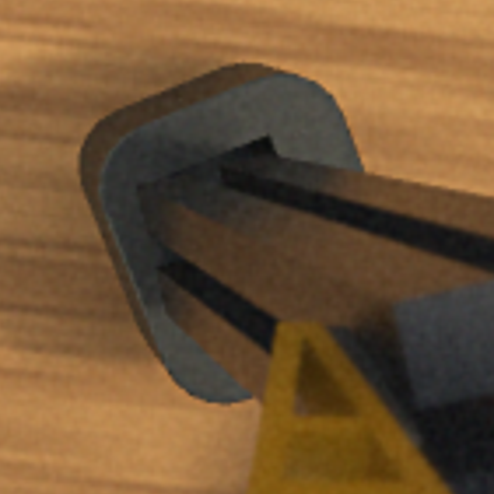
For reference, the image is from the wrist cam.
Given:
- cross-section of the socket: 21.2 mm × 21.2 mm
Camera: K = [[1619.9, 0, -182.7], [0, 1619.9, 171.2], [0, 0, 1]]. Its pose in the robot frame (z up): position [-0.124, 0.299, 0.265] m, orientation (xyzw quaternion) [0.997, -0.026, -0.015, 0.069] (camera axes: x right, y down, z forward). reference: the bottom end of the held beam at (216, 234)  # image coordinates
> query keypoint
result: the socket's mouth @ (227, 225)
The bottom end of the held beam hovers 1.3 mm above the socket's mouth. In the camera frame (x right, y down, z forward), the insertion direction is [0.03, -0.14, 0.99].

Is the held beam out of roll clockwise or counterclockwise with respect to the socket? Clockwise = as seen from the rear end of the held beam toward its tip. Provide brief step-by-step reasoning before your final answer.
Across its tip, its midline runs from (201, 169) to (231, 299)
Matched to the socket, that would run from (191, 172) to (241, 296)
So it's rolled about 9° clockwise
Final answer: clockwise
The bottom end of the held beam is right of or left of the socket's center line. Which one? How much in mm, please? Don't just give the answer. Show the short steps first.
Tip at (216, 234), socket at (227, 225)
Gap along the axis ≈ 1.3 mm
Pushed straight in, it lands at (214, 233)
Its miss has a component of 12.9 px left
Scale that way ≈ 6.69 px/mm
Offset = 12.9 / 6.69 = 1.9 mm
Final answer: left, 1.9 mm
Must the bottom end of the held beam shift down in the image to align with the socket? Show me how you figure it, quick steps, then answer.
Tip at (216, 234), socket at (227, 225)
Gap along the axis ≈ 1.3 mm
Pushed straight in, it lands at (214, 233)
Its miss has a component of 7.5 px down in the image
Scale that way ≈ 6.56 px/mm
Offset = 7.5 / 6.56 = 1.1 mm
Final answer: no
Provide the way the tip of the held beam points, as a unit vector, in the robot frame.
[0.04, -0.09, -1.00]
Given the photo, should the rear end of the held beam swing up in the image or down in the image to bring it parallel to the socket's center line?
down
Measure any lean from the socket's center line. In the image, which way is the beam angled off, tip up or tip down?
Tip down
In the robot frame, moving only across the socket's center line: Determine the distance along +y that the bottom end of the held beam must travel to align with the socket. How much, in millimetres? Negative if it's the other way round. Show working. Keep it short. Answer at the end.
Move right ≈ 1.9 mm, along [1.00, -0.05, 0.00]
Move down in the image ≈ -1.1 mm, along [-0.05, -1.00, 0.00]
y: 1.9 × -0.05 + -1.1 × -1.0 = 1.0 mm
Final answer: +1.0
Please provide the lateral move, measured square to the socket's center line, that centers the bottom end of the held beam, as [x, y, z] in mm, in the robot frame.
[2.0, 1.0, 0.0]
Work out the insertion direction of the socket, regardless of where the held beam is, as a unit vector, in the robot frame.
[0.00, 0.00, -1.00]
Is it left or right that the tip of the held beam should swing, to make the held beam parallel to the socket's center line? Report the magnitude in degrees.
left, 2°
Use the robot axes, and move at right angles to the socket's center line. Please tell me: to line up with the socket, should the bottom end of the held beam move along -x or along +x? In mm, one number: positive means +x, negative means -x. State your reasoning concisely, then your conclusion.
Move right ≈ 1.9 mm, along [1.00, -0.05, 0.00]
Move down in the image ≈ -1.1 mm, along [-0.05, -1.00, 0.00]
x: 1.9 × 1.0 + -1.1 × -0.05 = 2.0 mm
Final answer: +2.0
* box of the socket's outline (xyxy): [136, 134, 319, 315]
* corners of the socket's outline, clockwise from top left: (136, 187), (269, 134), (319, 263), (186, 315)
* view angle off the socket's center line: 16°
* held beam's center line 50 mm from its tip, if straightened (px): (308, 309)
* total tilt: 6°
